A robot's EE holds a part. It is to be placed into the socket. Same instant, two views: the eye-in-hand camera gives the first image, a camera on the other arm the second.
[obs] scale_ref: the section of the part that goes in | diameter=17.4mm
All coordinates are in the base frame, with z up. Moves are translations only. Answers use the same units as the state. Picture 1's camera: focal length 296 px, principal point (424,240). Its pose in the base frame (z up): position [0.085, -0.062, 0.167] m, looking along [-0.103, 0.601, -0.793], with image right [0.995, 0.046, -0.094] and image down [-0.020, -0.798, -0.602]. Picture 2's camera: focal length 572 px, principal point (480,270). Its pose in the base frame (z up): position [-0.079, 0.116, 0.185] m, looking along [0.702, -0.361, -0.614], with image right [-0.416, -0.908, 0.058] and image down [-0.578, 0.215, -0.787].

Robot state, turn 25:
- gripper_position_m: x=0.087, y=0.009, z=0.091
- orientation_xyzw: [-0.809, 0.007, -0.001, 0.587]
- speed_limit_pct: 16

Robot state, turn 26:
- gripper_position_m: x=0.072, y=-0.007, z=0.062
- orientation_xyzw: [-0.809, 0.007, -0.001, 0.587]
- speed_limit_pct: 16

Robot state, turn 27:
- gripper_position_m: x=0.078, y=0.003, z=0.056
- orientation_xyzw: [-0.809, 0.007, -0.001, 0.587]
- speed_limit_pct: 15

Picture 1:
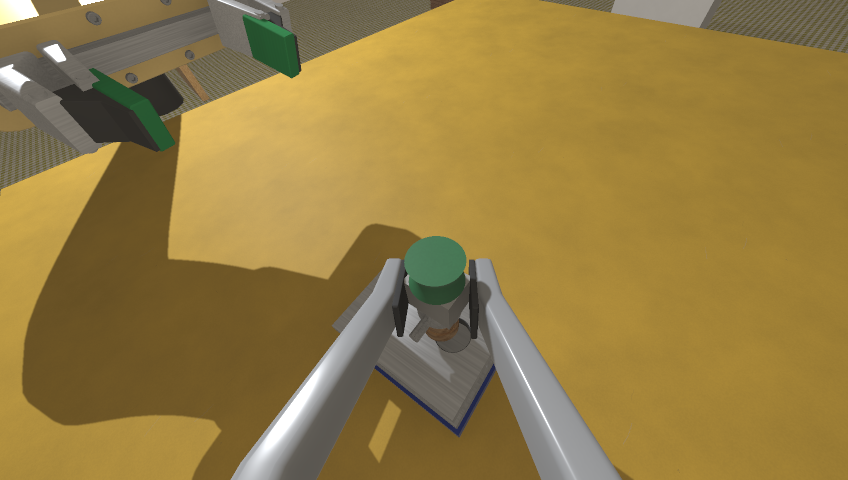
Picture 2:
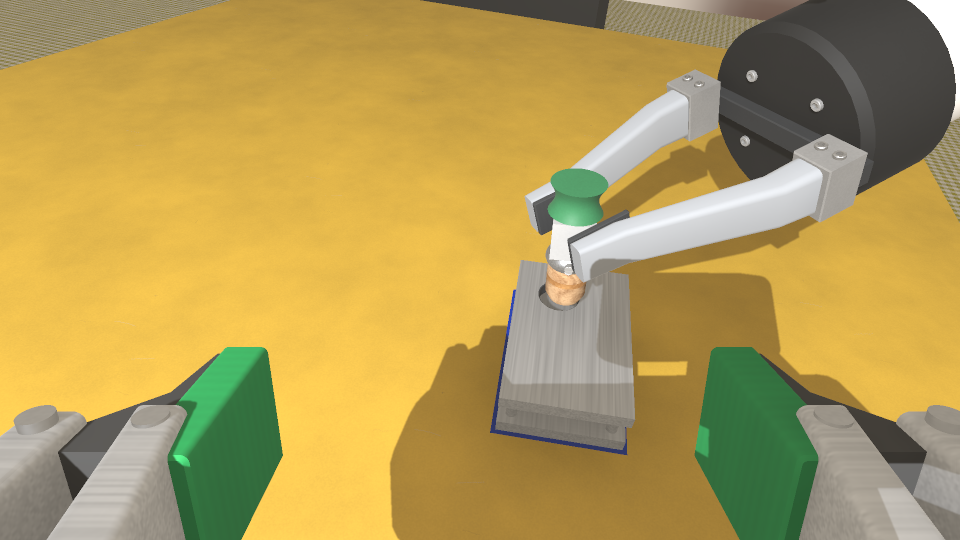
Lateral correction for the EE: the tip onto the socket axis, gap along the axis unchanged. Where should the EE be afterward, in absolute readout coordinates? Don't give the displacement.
x=0.083, y=0.002, z=0.056
